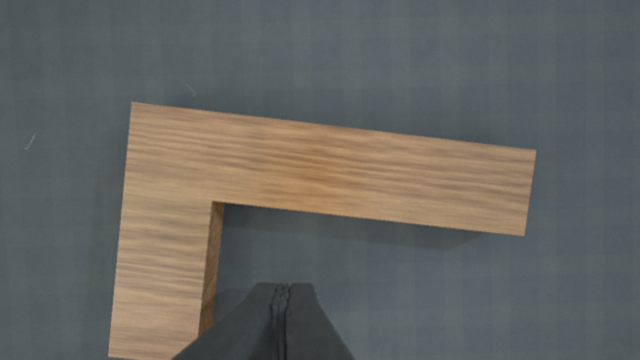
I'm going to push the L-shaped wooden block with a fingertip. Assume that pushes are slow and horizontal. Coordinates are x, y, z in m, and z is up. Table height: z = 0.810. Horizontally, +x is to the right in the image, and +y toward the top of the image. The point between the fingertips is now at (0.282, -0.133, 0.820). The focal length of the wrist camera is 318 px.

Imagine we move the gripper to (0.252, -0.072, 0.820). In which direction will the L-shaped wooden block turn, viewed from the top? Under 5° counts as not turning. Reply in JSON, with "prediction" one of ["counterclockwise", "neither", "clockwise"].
{"prediction": "clockwise"}

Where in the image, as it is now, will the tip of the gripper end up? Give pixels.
(191, 129)

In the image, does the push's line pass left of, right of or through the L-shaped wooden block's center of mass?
Left of it
